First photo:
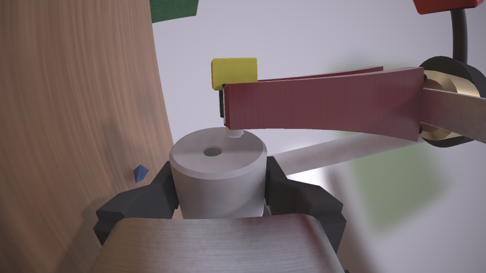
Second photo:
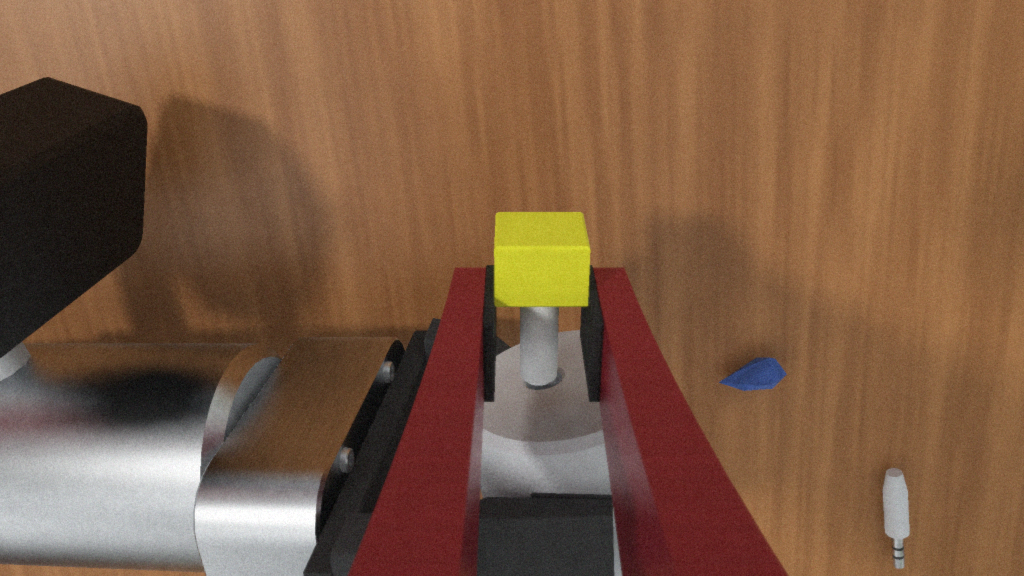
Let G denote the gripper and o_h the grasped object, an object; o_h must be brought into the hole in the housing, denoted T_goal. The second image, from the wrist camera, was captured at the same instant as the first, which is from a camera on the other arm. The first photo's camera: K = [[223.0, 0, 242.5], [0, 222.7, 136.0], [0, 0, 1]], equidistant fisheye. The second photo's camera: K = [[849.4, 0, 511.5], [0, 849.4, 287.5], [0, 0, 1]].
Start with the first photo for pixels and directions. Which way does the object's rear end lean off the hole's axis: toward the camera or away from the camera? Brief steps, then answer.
If it were straight, the object would be seen about 63° from end-on
It's seen about 75° from end-on
Its rear end leans 75 - 63 = 12° away from the camera, so its tip points toward the camera
Answer: away
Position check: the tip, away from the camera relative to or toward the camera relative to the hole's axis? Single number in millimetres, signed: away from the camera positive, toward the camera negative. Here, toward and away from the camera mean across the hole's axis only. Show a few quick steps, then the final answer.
The first photo: tip at [234, 136], hole at [212, 150]
The second photo: tip at [538, 378], hole at [543, 377]
Let g be the gap along the axis, d the offset away from the first photo's camera, and s the offset to the right in the first photo
s ≈ 10.1 mm
In the first photo it looks 5.3 mm out along the axis: 0.86 g + 0.5 d - 0.03 s = 5.3
In the second photo it looks -1.0 mm across the axis (right is positive): 0.99 d - 0.16 s = -1.0
Solving: g = 6.2 mm, d = 0.6 mm
Answer: 0.6
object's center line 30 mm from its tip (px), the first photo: [232, 65]
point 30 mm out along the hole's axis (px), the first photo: [207, 83]
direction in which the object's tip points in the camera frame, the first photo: [0.03, 0.96, 0.26]
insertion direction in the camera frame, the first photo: [0.01, 0.89, 0.45]
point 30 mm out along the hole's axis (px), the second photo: [515, 250]
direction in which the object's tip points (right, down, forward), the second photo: [0.00, 0.89, 0.45]
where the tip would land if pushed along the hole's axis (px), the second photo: [544, 403]
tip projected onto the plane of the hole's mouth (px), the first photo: [235, 148]
